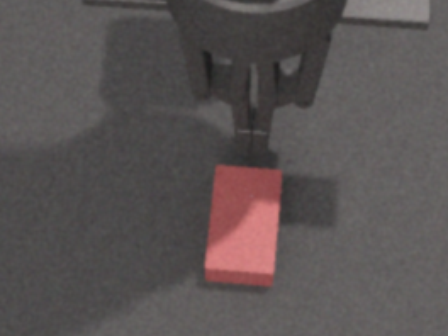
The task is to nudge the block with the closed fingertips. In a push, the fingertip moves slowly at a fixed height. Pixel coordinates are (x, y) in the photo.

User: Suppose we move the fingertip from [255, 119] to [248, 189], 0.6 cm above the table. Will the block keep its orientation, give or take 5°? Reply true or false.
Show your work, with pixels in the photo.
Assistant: In the photo, it goes mostly down.
The center of mass is at [244, 225].
The push's line passes through the center of mass.
Pushing down, through the center of mass, slides it with almost no turn.
Answer: true
